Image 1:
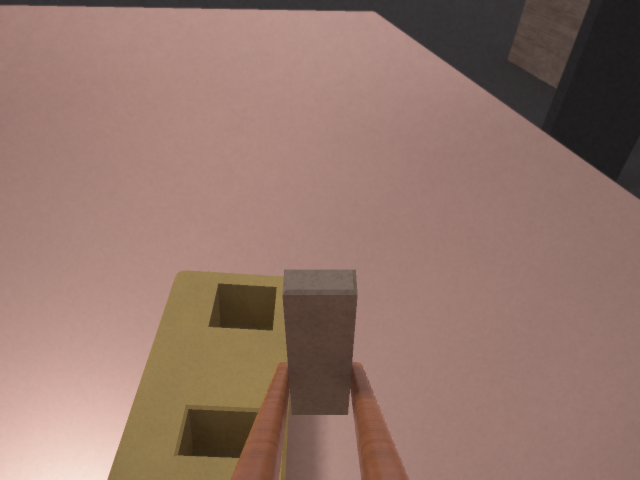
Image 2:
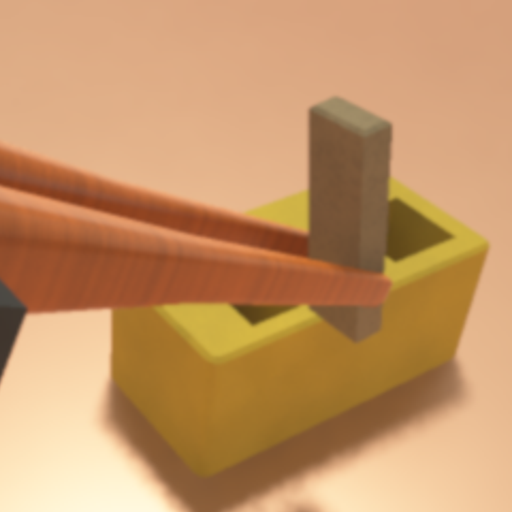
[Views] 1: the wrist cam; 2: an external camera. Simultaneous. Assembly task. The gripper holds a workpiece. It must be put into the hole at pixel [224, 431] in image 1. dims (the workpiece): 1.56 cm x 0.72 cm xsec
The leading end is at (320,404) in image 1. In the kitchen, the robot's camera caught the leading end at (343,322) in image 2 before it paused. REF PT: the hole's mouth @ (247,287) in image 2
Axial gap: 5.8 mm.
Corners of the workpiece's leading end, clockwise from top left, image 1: (295,395), (344,395), (344,413), (295,413)
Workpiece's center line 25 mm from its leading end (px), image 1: (320,354)
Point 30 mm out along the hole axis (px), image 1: (220,361)
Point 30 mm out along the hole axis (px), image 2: (261,183)
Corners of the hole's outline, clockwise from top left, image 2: (196,272), (242,254), (300,304), (253,323)
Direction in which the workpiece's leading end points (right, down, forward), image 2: [0.13, 0.78, 0.61]
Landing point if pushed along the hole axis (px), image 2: (339,341)
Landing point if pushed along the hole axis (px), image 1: (318,416)

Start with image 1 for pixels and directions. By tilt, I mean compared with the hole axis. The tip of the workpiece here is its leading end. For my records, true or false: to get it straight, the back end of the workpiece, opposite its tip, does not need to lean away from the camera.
False

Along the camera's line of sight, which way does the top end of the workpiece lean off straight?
Toward the camera

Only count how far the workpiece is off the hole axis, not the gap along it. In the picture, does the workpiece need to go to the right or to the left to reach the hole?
It needs to go to the left.

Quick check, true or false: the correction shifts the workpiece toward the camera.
True

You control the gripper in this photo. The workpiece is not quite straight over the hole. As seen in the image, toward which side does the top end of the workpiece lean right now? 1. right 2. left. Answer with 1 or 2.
2
